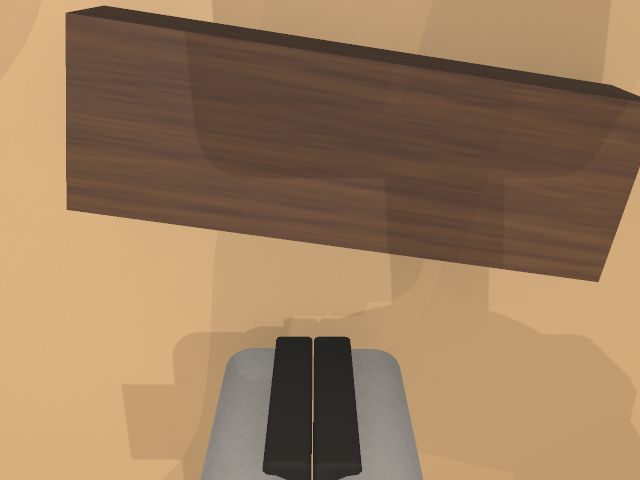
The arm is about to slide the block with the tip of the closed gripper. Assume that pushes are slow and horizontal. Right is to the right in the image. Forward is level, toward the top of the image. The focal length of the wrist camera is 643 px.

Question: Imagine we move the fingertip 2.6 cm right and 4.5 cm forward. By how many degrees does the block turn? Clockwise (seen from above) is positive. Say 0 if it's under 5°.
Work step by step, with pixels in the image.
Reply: The push goes from (313, 367) to (491, 108).
In the image, it goes mostly up.
The center of mass is at (352, 144).
The push's line passes right of the center of mass.
Pushing up, right of the center of mass, turns it counterclockwise.
Answer: -35
